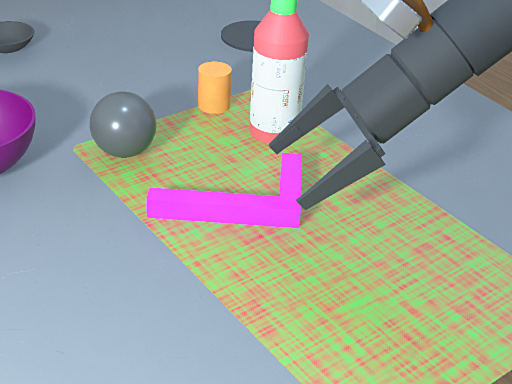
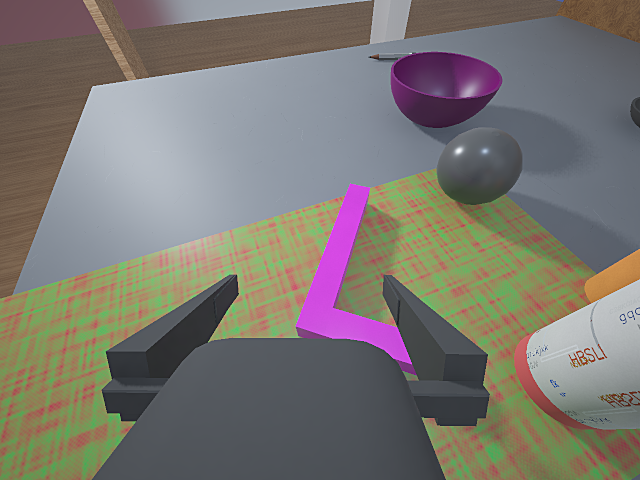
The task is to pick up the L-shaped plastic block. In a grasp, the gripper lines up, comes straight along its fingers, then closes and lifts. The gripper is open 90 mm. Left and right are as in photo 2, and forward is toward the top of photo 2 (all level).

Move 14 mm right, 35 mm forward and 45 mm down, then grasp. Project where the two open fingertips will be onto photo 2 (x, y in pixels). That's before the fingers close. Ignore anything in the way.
(277, 271) and (385, 271)

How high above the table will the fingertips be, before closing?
12 mm

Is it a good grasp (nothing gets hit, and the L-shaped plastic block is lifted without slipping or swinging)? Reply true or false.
true
